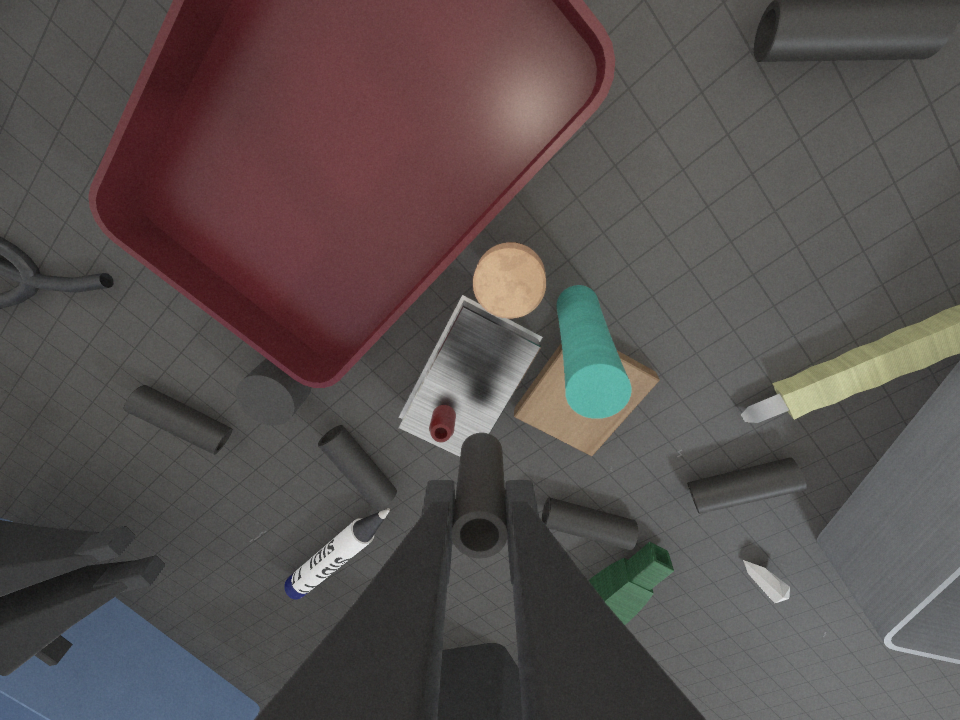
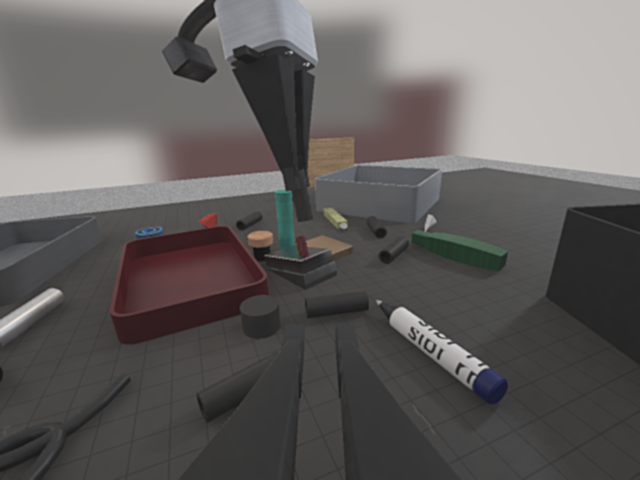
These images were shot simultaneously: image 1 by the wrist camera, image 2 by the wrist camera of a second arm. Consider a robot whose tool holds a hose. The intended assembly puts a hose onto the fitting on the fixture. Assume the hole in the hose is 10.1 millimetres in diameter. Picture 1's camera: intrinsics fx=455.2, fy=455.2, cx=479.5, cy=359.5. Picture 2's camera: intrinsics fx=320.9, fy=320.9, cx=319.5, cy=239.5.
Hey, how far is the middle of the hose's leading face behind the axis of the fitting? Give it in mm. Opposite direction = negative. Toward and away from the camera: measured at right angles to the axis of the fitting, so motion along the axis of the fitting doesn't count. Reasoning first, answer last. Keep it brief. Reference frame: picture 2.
Picture 2: leading end at (305, 220), fitting at (300, 236)
Picture 1: leading end at (481, 450), fitting at (440, 433)
Let g be the gap along the axis, d the offset away from picture 2's camera, and s the offset to the right in picture 2
s ≈ 7.2 mm
In picture 2 it looks 14.0 mm out along the axis: 0.98 g + 0.18 d = 14.0
In picture 1 it looks 15.0 mm across the axis (right is positive): 0.81 d + 0.59 s = 15.0
Solving: g = 11.8 mm, d = 13.3 mm
Answer: 13.3
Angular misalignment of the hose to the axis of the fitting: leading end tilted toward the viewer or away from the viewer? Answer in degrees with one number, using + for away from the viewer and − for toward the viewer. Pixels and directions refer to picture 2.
1
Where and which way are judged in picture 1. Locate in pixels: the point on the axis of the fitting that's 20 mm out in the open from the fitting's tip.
(435, 460)
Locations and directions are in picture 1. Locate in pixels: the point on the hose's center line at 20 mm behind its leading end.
(480, 482)
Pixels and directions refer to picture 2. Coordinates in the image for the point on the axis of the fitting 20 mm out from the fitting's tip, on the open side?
(295, 214)
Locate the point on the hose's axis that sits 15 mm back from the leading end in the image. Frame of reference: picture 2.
(302, 203)
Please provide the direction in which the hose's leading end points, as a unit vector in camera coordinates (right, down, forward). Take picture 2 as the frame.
[0.18, 0.96, 0.21]
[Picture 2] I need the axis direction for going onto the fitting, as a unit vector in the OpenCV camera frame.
[0.17, 0.96, 0.20]
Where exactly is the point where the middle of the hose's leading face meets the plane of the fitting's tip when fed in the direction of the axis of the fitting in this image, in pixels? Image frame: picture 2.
(307, 232)
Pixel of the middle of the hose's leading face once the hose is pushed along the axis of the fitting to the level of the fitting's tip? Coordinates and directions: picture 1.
(481, 435)
